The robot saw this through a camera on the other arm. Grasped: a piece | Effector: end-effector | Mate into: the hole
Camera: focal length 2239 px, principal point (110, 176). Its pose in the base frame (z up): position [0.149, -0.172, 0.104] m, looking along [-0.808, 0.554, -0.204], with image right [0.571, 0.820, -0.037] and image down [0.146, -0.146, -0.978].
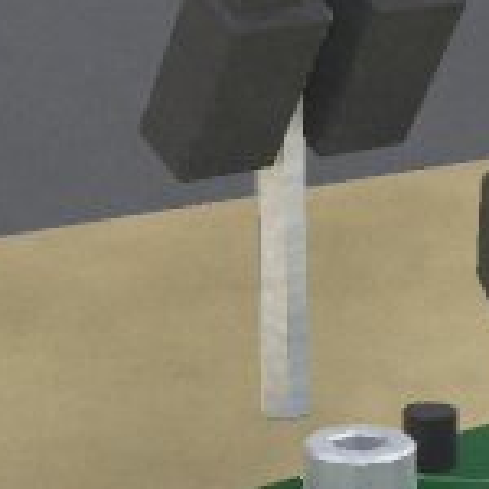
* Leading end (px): (285, 413)
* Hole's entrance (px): (359, 440)
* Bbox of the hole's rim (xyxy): [332, 431, 385, 449]
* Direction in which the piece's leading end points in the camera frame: [0.04, 0.98, 0.21]

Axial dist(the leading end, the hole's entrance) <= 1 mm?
Yes
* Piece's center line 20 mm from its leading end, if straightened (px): (280, 185)
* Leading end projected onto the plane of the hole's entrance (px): (285, 415)

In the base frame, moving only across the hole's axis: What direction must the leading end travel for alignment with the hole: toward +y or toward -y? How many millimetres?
+y, 0.3 mm

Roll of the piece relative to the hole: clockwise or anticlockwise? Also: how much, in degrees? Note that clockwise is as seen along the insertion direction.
Can't tell exactly from this view: probably between 4° clockwise and 26° anticlockwise. I'd look again from closer, or from another side.

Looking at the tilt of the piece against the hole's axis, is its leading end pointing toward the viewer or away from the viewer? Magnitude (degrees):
0°

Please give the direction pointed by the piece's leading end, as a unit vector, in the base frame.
[0.00, 0.00, -1.00]

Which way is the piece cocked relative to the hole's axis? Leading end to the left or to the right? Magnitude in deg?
0°

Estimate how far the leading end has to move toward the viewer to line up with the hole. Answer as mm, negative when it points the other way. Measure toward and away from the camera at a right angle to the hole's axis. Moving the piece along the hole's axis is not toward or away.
+6.8

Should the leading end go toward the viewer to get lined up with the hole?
Yes
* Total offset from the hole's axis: 9.2 mm
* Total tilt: 0°
